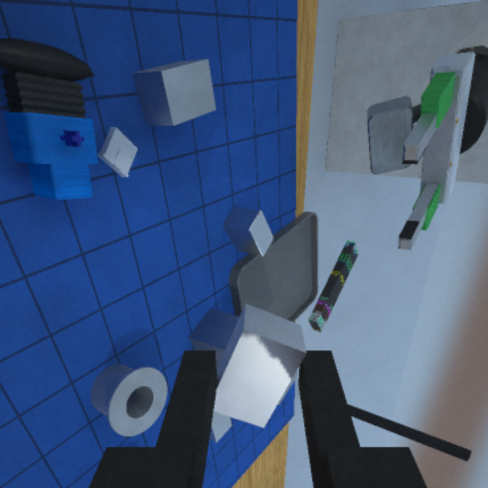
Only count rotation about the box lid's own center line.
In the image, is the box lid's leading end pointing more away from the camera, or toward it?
Away
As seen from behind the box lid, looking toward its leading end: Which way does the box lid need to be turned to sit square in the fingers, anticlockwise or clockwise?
Anticlockwise
